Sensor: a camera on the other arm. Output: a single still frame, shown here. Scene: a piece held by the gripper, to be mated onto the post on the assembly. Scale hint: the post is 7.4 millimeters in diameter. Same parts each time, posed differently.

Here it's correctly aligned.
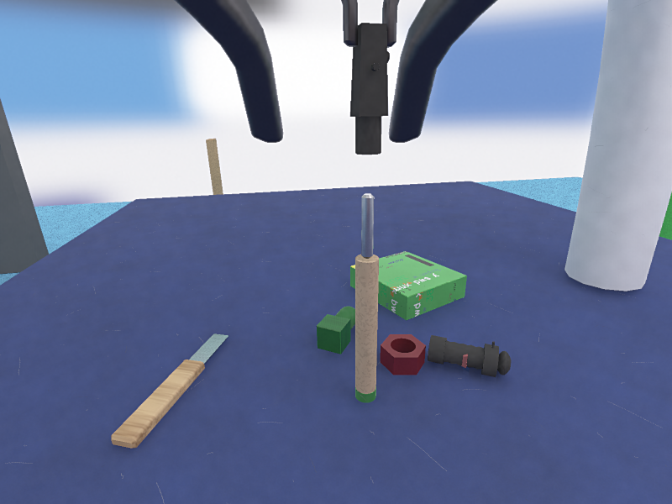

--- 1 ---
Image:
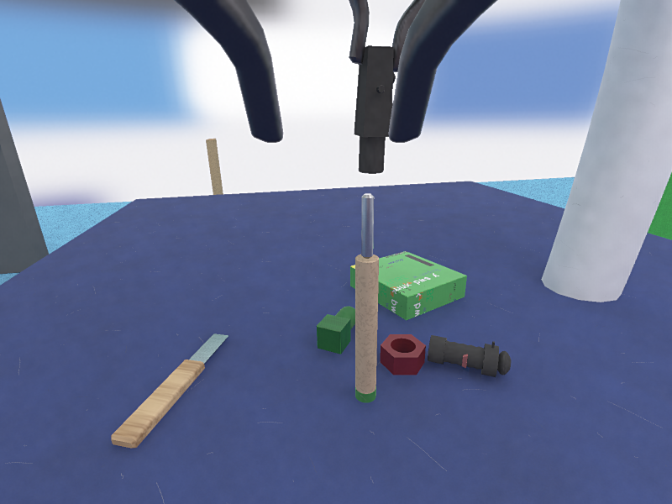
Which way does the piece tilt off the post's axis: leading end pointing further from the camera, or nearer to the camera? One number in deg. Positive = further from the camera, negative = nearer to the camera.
2
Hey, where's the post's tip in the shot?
[367, 194]
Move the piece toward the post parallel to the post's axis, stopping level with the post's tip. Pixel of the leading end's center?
[370, 194]

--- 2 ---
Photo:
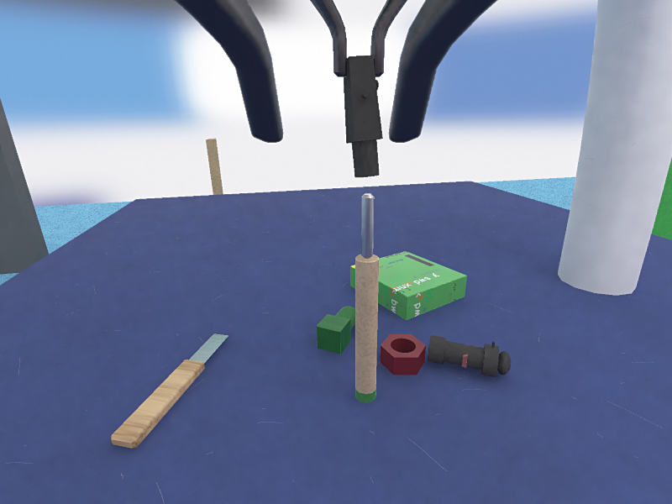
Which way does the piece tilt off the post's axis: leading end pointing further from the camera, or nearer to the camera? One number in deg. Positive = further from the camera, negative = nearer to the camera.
-5
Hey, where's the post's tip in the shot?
[367, 194]
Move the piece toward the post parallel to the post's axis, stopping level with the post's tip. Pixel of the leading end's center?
[366, 193]
